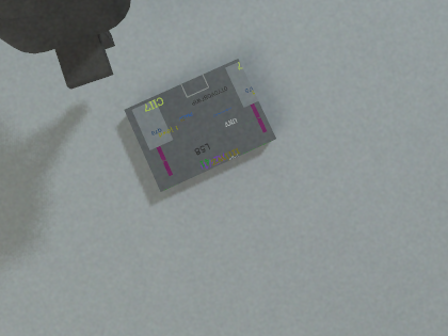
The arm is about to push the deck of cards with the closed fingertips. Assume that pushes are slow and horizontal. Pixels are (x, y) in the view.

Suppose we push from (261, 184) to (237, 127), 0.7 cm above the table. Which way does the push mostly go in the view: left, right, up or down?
up

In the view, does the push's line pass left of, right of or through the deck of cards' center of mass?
Right of it

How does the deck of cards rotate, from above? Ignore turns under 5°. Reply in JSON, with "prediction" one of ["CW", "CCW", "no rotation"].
{"prediction": "CCW"}
